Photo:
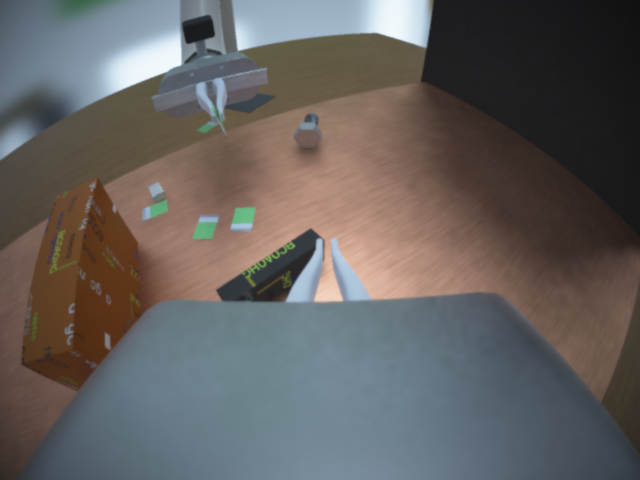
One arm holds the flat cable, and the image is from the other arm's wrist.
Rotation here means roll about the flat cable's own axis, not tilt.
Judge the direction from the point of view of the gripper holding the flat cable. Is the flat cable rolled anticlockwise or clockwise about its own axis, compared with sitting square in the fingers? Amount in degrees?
Clockwise, 15°

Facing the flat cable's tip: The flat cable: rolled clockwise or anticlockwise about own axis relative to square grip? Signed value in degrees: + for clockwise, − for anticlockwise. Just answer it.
-15

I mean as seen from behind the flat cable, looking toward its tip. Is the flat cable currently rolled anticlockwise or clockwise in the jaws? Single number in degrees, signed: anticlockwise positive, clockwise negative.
-15

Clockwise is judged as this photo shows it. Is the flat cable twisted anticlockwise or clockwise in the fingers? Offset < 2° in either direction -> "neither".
Anticlockwise
